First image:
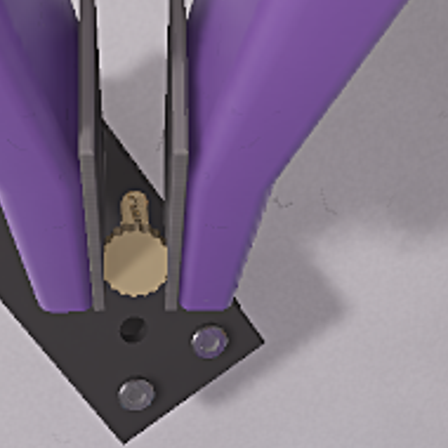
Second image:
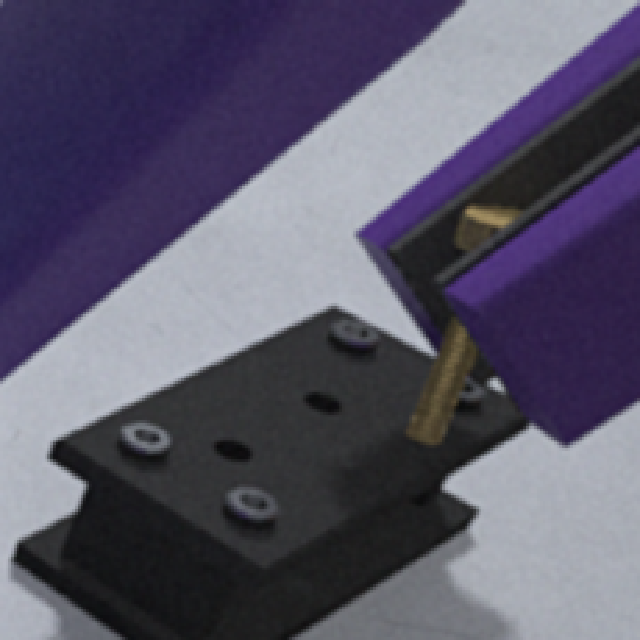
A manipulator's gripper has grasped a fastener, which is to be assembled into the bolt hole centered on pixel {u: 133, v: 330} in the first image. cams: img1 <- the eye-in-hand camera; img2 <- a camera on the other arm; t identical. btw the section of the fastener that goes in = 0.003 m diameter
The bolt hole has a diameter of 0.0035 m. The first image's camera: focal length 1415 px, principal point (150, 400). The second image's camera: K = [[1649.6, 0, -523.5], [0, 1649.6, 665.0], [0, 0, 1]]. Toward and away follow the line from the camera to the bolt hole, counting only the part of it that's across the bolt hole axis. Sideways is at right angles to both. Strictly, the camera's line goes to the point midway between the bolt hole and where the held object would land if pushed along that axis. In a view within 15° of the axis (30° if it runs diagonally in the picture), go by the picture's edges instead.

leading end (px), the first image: (134, 202)
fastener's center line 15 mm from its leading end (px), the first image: (135, 247)
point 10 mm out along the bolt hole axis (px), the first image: (151, 365)
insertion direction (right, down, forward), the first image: [-0.21, -0.45, 0.87]
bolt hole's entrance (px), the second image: (233, 450)
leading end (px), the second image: (423, 437)
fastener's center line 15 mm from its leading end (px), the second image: (488, 275)
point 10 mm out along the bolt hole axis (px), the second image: (275, 355)
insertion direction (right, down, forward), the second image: [-0.05, 0.72, 0.69]
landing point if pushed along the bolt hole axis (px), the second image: (414, 454)
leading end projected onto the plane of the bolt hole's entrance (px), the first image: (131, 197)

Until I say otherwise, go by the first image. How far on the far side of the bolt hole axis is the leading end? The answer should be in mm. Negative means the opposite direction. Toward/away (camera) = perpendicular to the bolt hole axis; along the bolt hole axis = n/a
-15

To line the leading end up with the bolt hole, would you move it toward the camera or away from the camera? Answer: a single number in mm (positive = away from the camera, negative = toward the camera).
+15

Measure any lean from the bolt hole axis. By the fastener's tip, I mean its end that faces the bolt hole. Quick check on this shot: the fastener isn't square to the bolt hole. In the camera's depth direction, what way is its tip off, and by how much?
Away from the camera, 6°

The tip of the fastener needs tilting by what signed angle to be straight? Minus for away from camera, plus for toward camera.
+6°

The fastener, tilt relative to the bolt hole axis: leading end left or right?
right

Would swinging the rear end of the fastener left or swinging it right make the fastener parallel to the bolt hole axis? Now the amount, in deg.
right, 10°

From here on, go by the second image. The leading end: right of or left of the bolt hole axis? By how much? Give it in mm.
right, 14 mm

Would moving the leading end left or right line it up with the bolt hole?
left
